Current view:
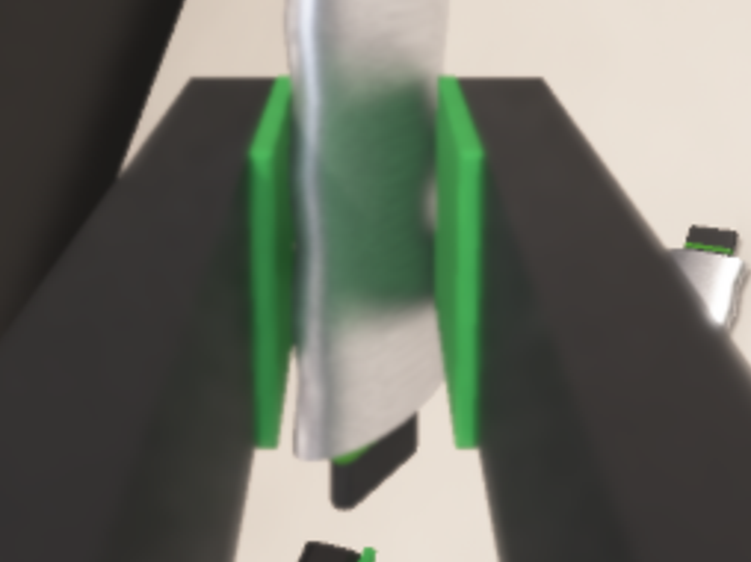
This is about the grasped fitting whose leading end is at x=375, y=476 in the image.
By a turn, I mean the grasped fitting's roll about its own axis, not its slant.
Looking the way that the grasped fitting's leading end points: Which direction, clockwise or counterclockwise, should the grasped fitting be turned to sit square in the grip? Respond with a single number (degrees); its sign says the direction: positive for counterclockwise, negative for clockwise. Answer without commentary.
31
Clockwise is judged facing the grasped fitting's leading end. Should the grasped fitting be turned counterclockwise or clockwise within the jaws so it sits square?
clockwise
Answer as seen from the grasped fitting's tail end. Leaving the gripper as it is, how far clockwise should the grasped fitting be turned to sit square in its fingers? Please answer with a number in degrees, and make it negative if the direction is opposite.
-31
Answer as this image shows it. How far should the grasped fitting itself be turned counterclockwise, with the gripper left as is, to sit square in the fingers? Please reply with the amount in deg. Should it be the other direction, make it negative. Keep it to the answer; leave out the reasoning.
31
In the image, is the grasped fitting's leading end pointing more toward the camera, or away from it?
away
